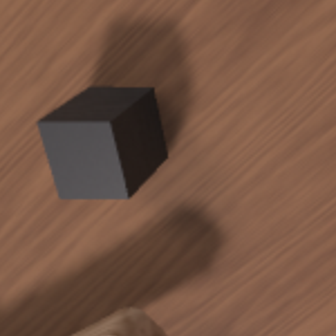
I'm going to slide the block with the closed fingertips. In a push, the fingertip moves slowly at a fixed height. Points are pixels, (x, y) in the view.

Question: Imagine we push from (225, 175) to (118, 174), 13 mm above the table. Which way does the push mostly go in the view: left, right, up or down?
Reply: left

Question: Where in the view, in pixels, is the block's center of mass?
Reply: (108, 141)

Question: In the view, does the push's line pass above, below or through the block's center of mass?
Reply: Below it

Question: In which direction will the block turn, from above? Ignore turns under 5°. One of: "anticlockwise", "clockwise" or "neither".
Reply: clockwise
